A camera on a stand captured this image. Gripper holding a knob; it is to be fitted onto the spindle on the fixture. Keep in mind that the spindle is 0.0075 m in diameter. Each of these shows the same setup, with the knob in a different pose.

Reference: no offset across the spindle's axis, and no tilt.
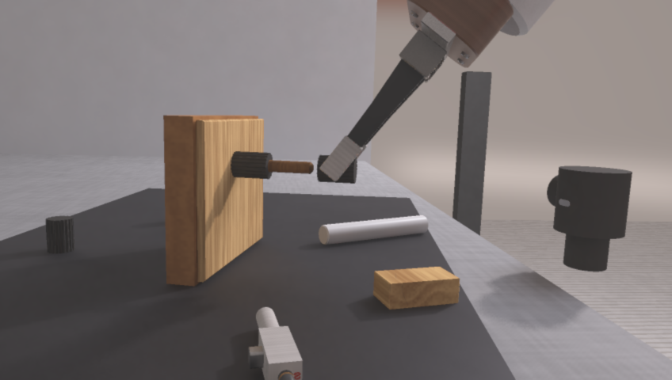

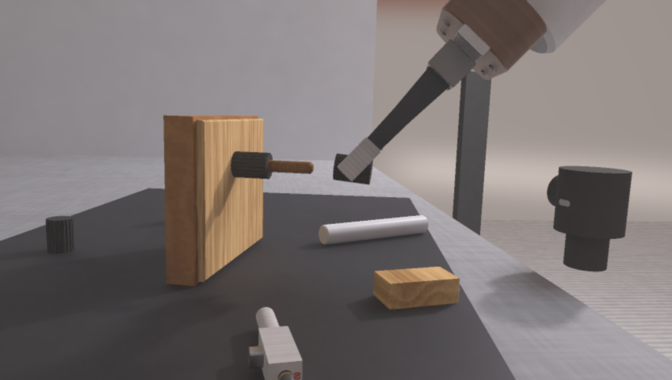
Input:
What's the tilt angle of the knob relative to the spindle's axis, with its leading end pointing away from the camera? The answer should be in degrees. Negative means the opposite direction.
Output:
-2
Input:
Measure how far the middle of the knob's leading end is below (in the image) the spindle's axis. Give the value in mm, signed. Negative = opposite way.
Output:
-2
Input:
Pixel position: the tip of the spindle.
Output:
[313, 168]
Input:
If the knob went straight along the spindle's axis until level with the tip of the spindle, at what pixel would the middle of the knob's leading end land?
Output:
[314, 165]
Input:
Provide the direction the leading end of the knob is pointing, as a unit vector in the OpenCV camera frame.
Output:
[-0.98, -0.14, 0.12]
